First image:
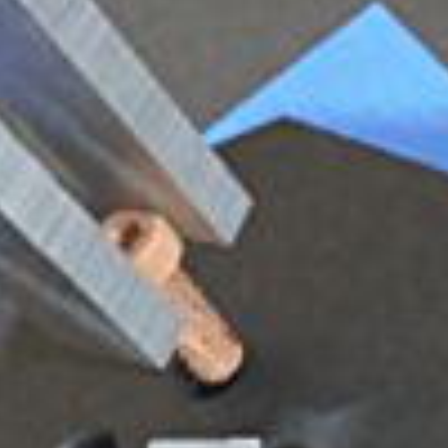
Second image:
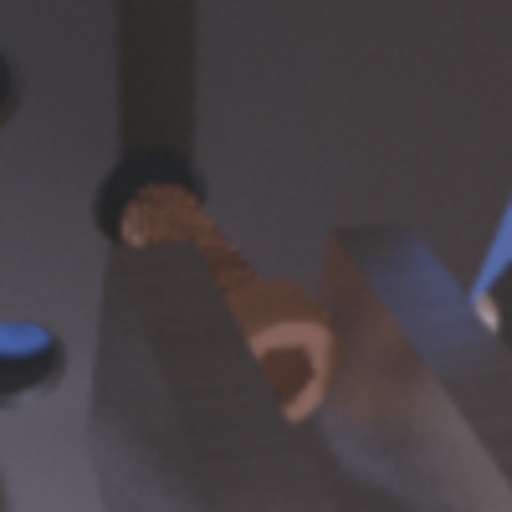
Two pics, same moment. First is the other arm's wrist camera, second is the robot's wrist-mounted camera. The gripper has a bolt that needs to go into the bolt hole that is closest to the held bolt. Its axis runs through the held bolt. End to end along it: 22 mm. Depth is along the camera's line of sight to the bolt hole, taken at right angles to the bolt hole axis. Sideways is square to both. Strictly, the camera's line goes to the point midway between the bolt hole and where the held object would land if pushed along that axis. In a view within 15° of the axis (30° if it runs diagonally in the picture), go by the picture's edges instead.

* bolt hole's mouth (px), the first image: (209, 365)
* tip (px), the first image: (219, 361)
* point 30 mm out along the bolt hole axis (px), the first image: (64, 215)
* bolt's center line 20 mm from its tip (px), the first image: (129, 249)
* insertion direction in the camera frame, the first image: [0.42, 0.60, 0.68]
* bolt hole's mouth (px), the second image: (150, 200)
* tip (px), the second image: (157, 217)
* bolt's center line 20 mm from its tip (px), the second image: (267, 362)
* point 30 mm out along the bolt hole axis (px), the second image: (282, 461)
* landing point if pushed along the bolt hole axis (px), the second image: (156, 214)
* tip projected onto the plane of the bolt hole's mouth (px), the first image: (220, 362)

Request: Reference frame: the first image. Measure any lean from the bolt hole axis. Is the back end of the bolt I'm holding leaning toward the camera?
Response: No.

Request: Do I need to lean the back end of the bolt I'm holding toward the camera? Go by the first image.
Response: Yes.

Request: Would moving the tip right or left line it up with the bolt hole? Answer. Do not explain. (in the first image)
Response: left

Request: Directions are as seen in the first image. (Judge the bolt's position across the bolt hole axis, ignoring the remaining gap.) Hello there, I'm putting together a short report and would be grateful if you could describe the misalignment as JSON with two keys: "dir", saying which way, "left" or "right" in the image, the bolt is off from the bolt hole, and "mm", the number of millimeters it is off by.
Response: {"dir": "right", "mm": 1}

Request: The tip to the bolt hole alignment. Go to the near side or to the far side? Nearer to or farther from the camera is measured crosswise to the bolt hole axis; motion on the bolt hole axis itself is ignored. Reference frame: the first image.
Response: far side

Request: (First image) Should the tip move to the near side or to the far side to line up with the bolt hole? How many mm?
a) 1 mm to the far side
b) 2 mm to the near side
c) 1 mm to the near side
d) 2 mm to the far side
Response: a

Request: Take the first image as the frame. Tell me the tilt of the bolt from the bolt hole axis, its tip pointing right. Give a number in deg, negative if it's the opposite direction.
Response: -3.7

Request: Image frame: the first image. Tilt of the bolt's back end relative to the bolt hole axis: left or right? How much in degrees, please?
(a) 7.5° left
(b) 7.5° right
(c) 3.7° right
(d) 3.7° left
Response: c

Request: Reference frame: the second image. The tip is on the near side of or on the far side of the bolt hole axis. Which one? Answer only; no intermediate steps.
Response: far side

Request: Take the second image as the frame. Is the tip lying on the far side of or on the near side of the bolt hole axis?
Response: far side
